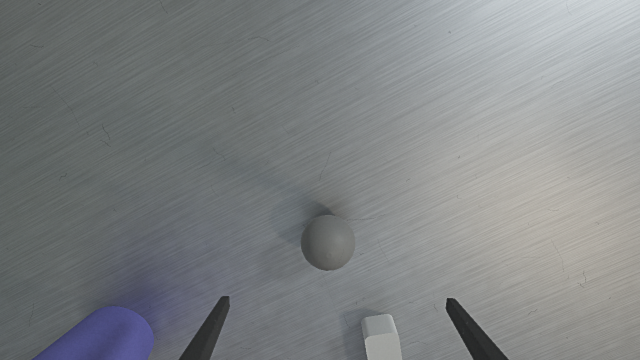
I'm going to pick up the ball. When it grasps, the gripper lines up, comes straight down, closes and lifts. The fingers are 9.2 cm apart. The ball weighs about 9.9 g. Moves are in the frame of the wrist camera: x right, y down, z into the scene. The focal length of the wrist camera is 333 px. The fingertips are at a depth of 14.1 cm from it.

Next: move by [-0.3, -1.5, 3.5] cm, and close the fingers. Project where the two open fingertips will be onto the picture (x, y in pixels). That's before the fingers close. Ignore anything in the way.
[241, 249] and [414, 251]

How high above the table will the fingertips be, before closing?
3.1 cm

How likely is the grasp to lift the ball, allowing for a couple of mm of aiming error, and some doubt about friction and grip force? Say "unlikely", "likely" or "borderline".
unlikely
